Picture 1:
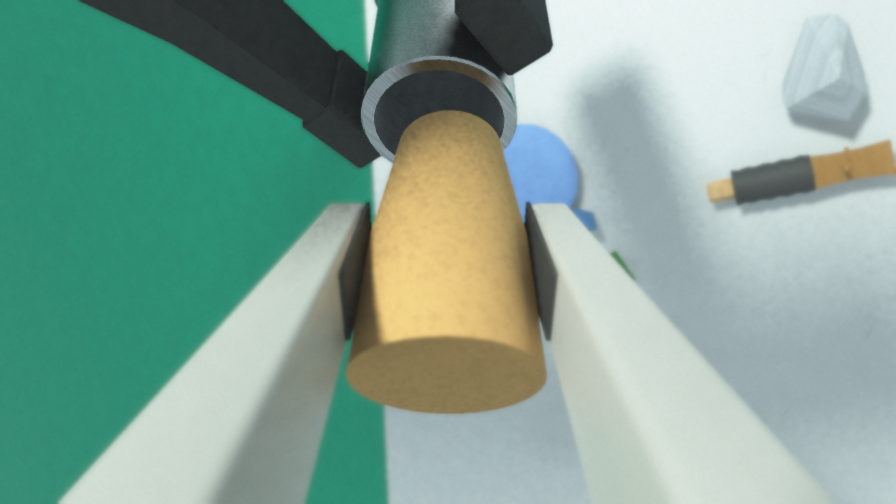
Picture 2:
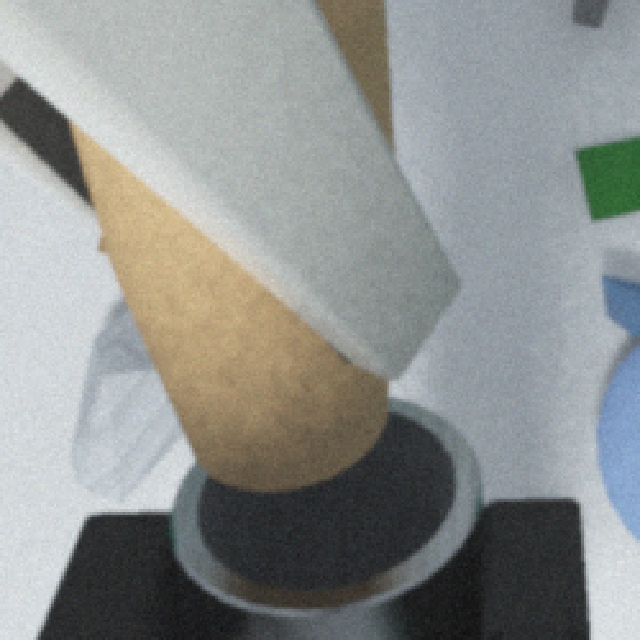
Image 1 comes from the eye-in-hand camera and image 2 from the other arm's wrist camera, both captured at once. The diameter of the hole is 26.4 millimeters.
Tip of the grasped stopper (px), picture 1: (449, 151)
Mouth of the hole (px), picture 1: (439, 125)
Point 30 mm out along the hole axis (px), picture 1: (435, 246)
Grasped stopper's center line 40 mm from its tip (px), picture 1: (447, 343)
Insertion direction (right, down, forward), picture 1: [0.01, -0.83, 0.56]
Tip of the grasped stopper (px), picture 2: (289, 418)
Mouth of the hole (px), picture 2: (328, 489)
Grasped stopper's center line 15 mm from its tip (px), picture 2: (268, 296)
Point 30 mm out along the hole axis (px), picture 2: (299, 241)
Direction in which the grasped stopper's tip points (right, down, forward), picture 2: [0.04, 0.88, 0.47]
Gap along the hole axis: 9 mm
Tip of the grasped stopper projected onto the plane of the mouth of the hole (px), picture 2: (298, 491)
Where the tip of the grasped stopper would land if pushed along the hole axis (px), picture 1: (450, 117)

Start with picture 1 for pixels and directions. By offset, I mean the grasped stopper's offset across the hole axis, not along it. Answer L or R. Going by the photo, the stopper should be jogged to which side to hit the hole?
L

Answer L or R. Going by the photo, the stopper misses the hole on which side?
R

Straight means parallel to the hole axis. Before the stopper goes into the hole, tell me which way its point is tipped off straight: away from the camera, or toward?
Away

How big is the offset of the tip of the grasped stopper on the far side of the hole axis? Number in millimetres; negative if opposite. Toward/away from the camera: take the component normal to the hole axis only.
-2
